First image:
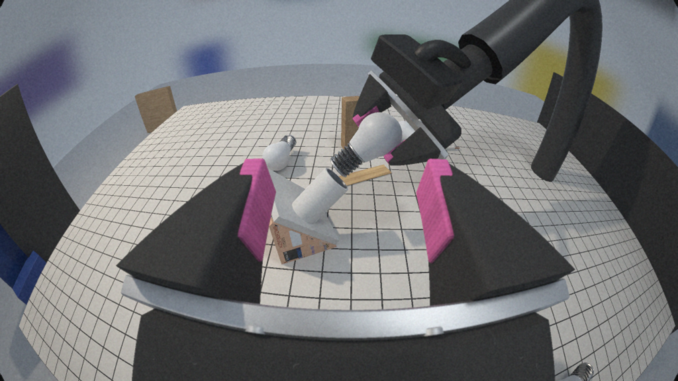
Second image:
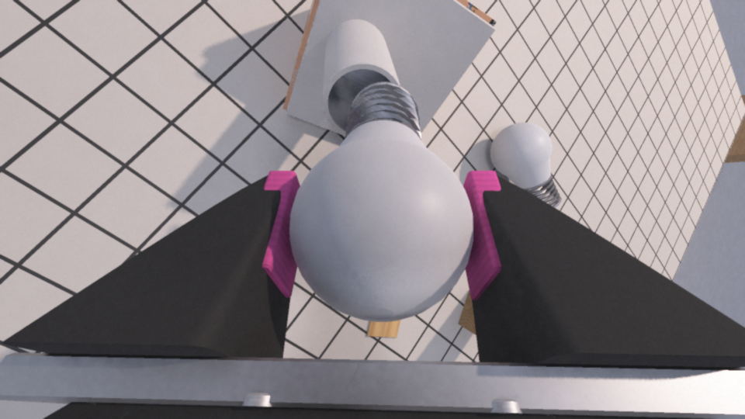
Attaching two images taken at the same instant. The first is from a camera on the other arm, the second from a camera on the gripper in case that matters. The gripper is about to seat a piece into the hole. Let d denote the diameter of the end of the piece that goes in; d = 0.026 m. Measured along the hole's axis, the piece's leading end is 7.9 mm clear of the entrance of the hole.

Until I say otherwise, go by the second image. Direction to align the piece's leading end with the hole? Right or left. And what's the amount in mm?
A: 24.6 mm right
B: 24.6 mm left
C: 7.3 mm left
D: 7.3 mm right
C

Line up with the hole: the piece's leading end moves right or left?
left

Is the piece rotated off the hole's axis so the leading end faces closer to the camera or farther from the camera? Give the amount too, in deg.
farther, 1.3 degrees

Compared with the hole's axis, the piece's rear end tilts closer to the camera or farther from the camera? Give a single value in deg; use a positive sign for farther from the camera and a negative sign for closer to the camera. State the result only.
-1.3

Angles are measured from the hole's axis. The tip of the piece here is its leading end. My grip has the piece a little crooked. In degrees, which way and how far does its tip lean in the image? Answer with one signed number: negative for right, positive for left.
-7.3°

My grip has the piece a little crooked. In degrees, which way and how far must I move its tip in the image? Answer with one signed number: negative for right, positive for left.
7.3°
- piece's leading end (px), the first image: (337, 168)
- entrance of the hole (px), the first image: (337, 178)
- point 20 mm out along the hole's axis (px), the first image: (350, 164)
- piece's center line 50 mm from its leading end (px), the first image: (377, 136)
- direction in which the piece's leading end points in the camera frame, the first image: [-0.76, 0.59, 0.26]
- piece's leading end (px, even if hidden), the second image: (383, 114)
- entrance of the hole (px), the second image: (363, 105)
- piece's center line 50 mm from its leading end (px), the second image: (381, 215)
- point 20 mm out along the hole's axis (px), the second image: (366, 134)
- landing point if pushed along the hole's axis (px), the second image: (381, 103)
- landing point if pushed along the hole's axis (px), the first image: (332, 173)

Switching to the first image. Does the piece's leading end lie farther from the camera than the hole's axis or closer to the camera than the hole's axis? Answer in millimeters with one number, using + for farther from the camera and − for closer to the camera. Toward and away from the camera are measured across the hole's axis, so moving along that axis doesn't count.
+2.3

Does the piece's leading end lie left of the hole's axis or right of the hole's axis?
left

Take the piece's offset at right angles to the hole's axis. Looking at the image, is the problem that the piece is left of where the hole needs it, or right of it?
It's left of it.
